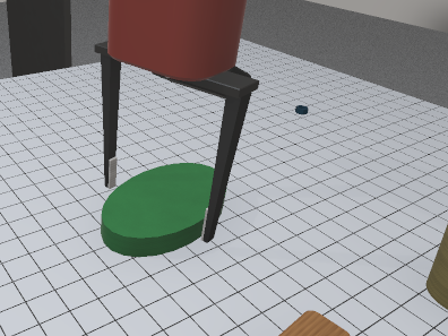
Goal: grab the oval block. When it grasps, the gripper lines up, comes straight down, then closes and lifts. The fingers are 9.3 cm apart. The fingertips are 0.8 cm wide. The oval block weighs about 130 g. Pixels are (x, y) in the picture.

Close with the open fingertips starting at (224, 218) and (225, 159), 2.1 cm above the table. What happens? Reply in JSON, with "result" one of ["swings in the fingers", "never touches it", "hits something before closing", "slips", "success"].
{"result": "never touches it"}
